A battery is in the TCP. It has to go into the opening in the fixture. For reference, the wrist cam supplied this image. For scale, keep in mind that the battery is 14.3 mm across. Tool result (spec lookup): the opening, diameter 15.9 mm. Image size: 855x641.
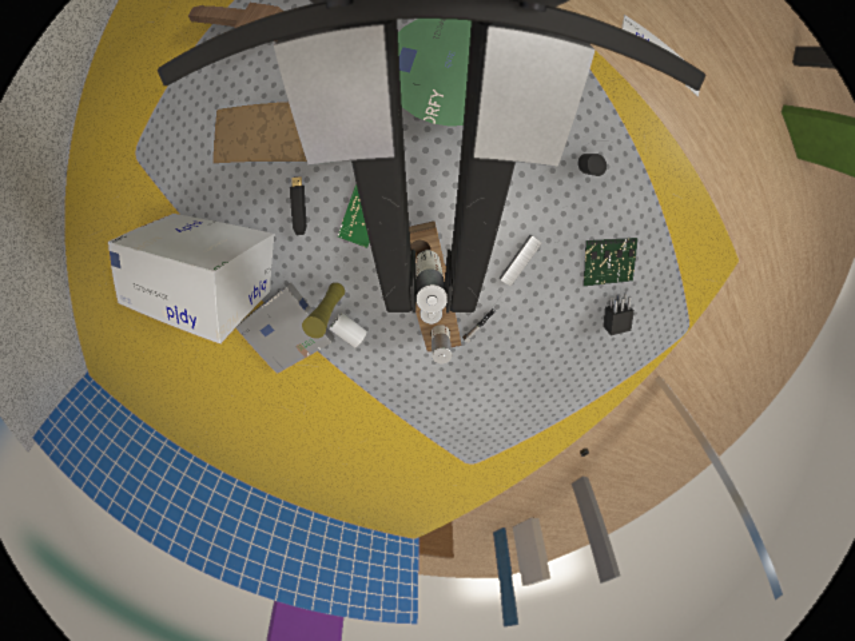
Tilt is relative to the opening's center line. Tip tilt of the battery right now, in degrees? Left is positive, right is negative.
+2°

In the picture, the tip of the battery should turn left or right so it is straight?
right

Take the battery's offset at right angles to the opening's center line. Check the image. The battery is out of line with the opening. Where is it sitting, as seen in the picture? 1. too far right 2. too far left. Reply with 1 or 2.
1

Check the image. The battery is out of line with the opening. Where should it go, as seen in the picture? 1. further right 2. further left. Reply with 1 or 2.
2

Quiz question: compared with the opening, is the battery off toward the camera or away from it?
Toward it

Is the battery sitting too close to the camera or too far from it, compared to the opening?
Too close
